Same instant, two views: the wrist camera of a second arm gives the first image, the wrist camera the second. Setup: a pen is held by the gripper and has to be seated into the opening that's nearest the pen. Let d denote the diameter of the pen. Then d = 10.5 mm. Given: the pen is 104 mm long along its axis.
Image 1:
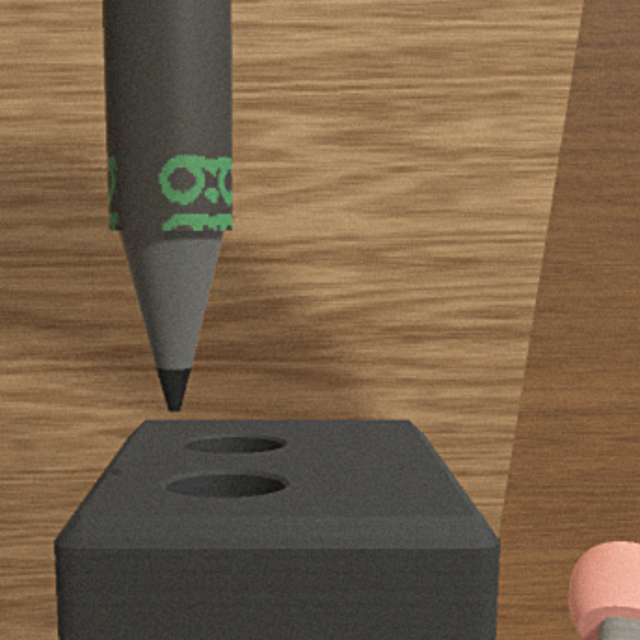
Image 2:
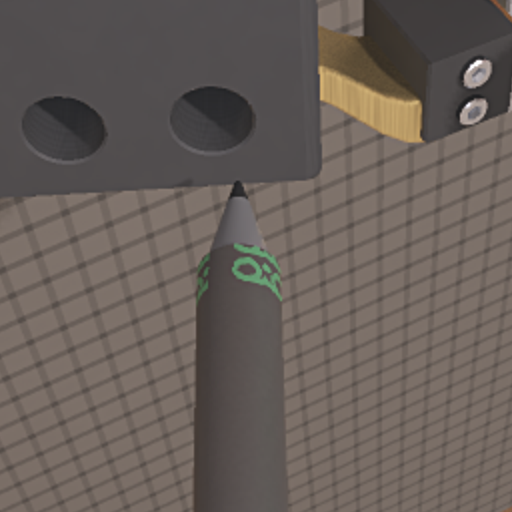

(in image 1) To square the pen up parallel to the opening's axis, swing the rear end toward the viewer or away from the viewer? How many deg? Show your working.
If it were straight, the pen would be seen about 81° from end-on
It's seen about 80° from end-on
Its rear end leans 81 - 80 = 1° toward the viewer, so its leading end points away from the viewer
Answer: 1 degree away

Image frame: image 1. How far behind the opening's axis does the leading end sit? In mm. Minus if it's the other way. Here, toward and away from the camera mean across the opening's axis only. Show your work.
Image 1: leading end at (174, 410), opening at (225, 482)
Image 2: leading end at (238, 183), opening at (211, 122)
Let g be the gap along the axis, d the offset away from image 1's camera, and s the offset to the right in image 1
s ≈ -4.5 mm
In image 1 it looks 6.4 mm out along the axis: 0.98 g + 0.22 d = 6.4
In image 2 it looks 3.7 mm across the axis (right is positive): -0.98 d - 0.18 s = 3.7
Solving: g = 7.2 mm, d = -2.9 mm
Answer: -2.9

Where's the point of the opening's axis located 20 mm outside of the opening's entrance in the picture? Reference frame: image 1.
(223, 262)

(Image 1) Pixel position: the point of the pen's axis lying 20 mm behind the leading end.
(170, 176)

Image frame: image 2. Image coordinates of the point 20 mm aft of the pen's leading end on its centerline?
(238, 300)

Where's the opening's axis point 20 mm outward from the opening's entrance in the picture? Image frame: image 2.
(209, 234)

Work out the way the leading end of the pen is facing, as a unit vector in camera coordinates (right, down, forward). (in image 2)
[0.00, -0.84, 0.54]

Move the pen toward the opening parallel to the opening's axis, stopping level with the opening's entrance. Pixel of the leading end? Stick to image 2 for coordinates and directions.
(238, 145)

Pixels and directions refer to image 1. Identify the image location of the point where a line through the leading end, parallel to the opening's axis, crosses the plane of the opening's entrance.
(176, 490)
